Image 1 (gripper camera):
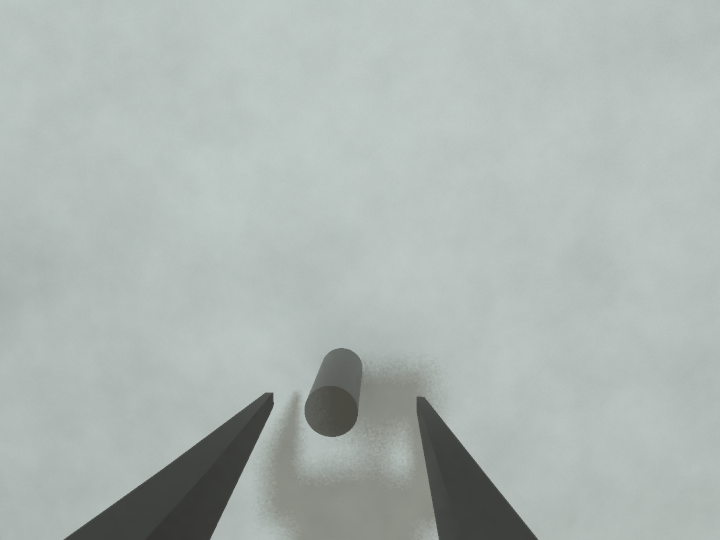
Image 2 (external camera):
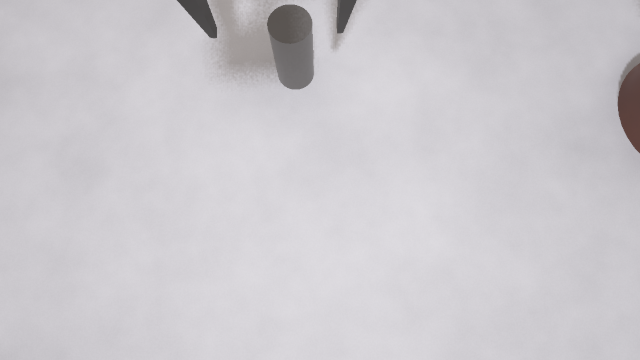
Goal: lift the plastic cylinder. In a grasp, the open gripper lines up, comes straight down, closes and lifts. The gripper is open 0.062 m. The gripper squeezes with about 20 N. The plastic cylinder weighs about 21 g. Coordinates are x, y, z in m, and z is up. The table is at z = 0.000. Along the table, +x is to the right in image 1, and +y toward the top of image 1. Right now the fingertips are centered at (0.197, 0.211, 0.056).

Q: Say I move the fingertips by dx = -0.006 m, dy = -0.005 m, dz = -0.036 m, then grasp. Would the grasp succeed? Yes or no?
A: Yes
